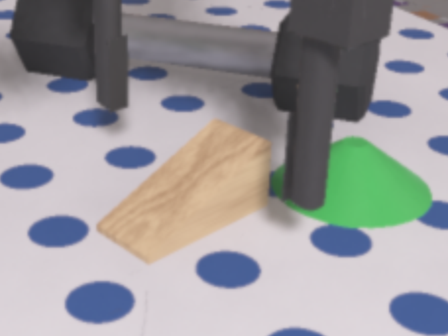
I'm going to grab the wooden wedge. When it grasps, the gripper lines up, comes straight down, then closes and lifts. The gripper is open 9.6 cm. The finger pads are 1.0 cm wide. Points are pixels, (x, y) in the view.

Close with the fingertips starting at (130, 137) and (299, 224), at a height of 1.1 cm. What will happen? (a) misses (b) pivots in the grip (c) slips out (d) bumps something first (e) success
e
